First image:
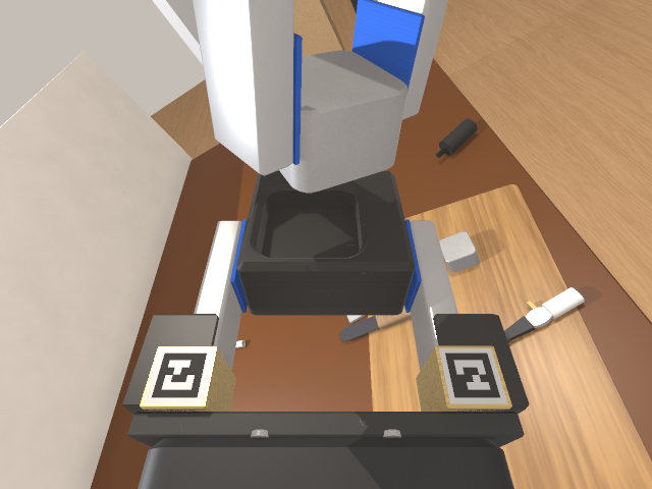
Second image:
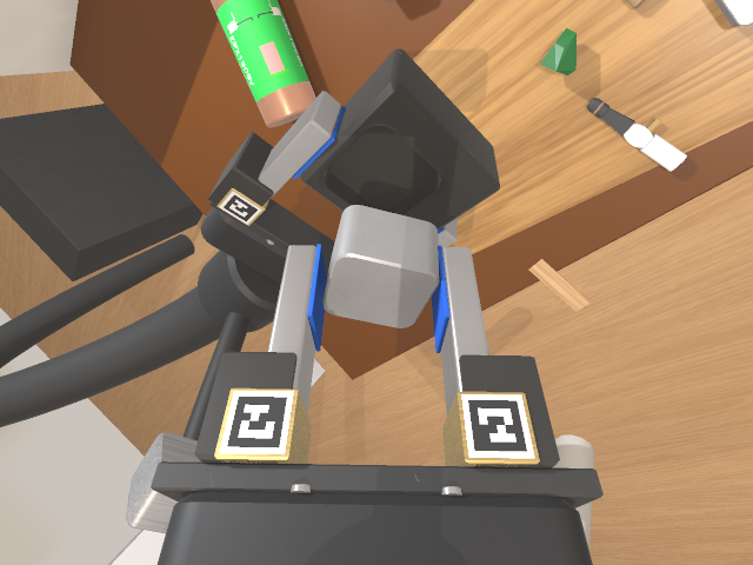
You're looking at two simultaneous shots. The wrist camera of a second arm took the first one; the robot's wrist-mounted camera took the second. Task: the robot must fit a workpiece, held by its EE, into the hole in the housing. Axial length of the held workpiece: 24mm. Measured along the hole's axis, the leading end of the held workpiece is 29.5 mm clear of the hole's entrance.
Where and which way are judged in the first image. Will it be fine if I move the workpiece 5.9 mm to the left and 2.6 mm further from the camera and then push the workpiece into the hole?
Not yet. Turn the workpiece 28.1 deg clockwise, as seen from its rear end. Then make that move, and guide it straight in.
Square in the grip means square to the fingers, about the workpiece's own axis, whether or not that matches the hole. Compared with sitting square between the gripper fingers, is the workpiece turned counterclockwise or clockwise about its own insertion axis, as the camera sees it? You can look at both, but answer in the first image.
Clockwise
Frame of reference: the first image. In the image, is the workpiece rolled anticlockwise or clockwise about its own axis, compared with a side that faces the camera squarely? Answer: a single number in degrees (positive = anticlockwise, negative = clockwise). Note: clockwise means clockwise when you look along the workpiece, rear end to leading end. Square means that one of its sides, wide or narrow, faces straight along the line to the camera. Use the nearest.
28.5
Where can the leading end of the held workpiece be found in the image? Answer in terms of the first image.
[325, 153]
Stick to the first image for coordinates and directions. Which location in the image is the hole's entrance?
[310, 217]
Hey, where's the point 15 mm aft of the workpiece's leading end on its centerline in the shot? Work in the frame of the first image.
[326, 107]
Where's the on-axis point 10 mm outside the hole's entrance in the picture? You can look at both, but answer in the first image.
[309, 196]
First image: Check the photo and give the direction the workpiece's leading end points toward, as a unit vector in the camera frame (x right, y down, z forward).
[-0.01, 0.69, 0.72]
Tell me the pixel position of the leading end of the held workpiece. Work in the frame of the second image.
[382, 245]
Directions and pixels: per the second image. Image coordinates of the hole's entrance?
[381, 183]
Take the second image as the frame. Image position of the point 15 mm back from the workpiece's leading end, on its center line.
[379, 276]
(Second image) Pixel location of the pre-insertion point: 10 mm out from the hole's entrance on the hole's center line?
[379, 199]
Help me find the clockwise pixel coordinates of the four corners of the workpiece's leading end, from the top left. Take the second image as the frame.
[347, 201], [439, 224], [410, 281], [331, 263]
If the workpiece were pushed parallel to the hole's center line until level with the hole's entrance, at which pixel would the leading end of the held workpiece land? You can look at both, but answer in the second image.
[387, 195]
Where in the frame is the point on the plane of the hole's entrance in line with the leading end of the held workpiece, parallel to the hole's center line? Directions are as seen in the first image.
[325, 221]
